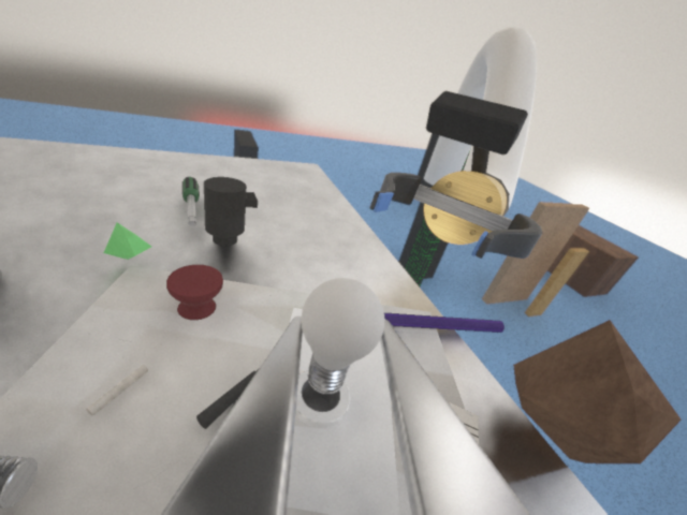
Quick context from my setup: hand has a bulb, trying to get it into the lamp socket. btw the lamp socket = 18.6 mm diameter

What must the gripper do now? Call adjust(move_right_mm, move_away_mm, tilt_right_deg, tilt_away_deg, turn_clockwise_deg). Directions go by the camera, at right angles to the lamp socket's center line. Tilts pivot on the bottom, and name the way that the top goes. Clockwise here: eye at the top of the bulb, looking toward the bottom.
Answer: adjust(-0.1, -0.2, 0, 0, 0)
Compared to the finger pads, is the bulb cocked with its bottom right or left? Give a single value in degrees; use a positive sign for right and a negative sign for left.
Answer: -7
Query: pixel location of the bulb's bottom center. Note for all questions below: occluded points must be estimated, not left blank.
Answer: (325, 377)
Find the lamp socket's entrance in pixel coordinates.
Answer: (321, 393)
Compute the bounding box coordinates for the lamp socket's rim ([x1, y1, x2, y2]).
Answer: [301, 375, 340, 412]
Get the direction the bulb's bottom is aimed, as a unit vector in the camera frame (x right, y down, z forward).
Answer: [-0.19, 0.82, 0.54]
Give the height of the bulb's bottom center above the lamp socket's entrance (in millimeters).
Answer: 11 mm
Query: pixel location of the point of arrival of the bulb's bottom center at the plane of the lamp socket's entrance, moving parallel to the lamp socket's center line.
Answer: (321, 392)
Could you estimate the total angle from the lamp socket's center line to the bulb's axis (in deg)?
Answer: 0°
